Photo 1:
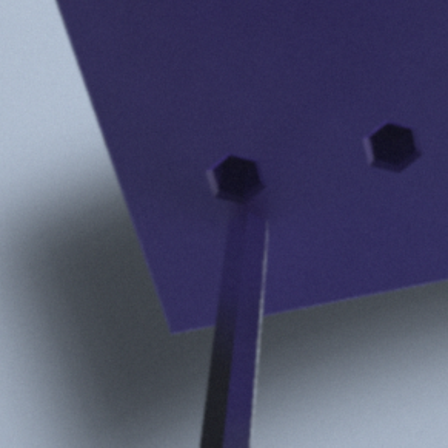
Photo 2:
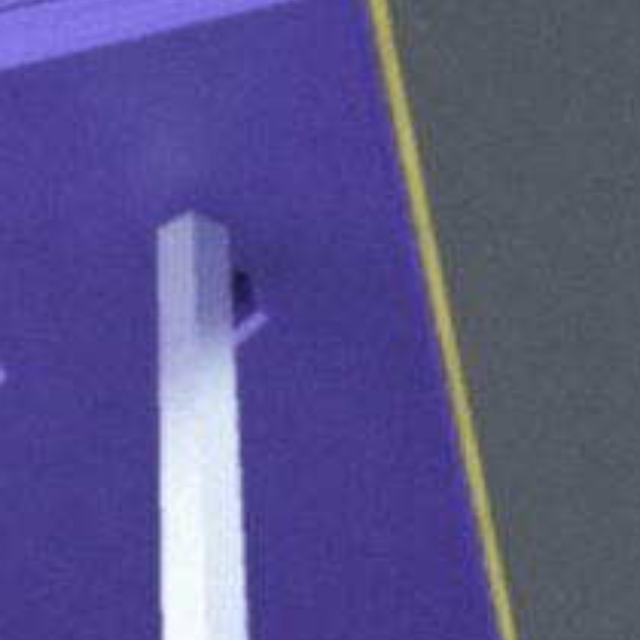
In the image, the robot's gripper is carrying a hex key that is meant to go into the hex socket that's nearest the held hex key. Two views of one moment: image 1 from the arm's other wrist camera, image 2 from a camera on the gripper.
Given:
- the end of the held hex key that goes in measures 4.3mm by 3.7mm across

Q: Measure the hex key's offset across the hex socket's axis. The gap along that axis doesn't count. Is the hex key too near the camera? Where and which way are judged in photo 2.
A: Yes
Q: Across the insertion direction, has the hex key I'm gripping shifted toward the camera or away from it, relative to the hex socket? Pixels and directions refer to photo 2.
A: It has shifted toward the camera.
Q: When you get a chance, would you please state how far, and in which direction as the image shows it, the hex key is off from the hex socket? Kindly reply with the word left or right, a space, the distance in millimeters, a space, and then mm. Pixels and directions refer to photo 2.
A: left 1.2 mm
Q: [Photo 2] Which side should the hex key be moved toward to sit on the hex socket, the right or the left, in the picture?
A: right
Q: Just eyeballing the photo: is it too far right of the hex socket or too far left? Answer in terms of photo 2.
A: It's too far left.
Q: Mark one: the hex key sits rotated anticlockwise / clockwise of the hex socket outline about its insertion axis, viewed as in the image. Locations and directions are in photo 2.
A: clockwise
